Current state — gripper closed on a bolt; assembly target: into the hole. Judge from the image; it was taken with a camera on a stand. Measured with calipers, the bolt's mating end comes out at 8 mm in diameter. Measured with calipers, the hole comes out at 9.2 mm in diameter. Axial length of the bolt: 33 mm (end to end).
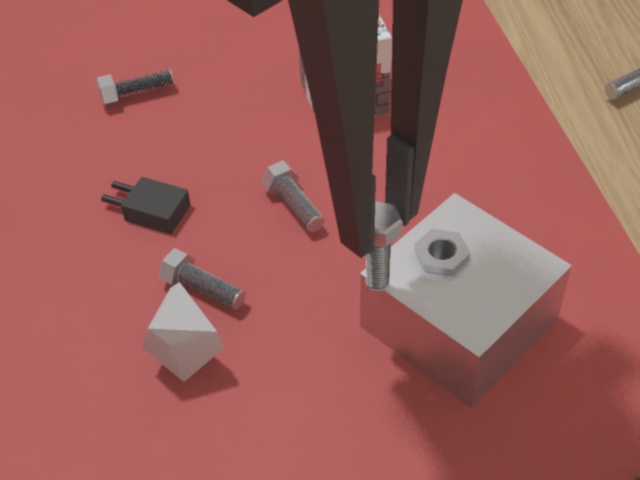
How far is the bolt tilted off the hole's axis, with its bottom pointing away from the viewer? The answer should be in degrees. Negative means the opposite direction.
0

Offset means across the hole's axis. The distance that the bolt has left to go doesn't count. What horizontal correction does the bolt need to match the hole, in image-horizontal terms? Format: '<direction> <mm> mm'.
right 20.7 mm

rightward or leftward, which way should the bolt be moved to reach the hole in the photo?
rightward

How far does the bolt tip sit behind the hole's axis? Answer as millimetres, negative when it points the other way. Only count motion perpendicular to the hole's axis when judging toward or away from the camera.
-16.6

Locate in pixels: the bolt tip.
(377, 282)

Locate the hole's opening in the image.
(442, 248)

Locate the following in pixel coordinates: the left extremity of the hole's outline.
(428, 247)

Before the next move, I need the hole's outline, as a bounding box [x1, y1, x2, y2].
[428, 238, 455, 258]

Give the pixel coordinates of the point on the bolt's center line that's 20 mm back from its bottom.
(378, 242)

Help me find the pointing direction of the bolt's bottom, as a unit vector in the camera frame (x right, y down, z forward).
[0.03, 0.66, 0.75]

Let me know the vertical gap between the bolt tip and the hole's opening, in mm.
0.1

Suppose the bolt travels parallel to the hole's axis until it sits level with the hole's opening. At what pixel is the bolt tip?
(377, 282)
